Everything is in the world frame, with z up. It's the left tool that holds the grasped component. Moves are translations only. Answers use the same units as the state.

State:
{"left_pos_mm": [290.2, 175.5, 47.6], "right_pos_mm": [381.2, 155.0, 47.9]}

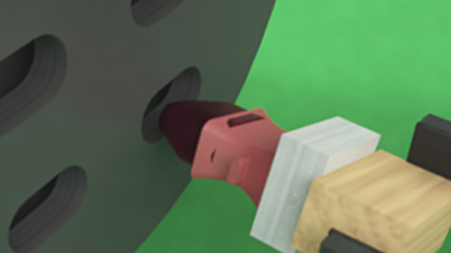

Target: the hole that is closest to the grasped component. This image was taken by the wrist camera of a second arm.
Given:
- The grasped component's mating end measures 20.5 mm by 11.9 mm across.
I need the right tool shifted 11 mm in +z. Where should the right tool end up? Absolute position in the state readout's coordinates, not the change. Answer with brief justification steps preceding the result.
Now at [381.2, 155.0, 47.9]
Move by [0.0, 0.0, 11.0]
x: 381.2 + 0.0 = 381.2
y: 155.0 + 0.0 = 155.0
z: 47.9 + 11.0 = 58.9
Final answer: [381.2, 155.0, 58.9]
